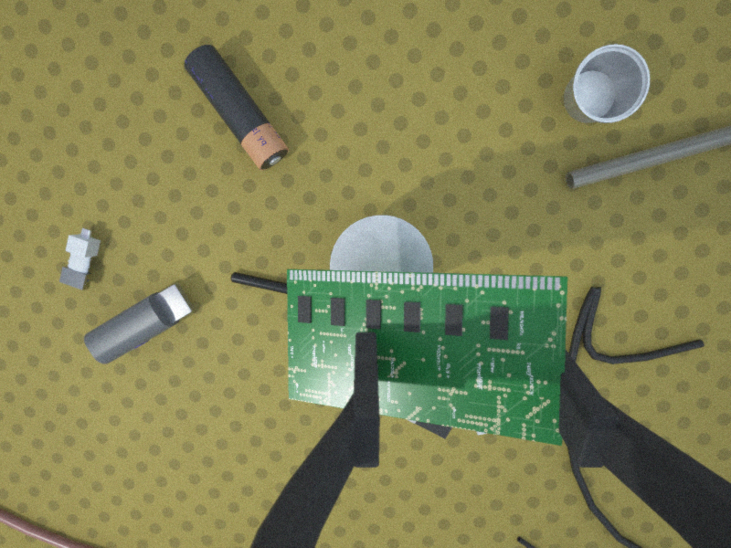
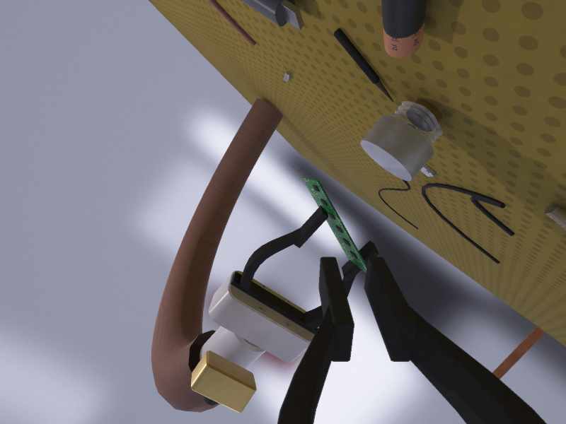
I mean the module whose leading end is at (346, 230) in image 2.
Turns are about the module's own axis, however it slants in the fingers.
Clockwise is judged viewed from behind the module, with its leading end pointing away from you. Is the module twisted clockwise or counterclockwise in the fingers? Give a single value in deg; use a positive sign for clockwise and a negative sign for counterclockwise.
-23.1

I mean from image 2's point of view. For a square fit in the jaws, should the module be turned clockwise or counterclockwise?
Counterclockwise

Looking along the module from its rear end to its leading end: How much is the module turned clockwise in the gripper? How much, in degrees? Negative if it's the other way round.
-23.1
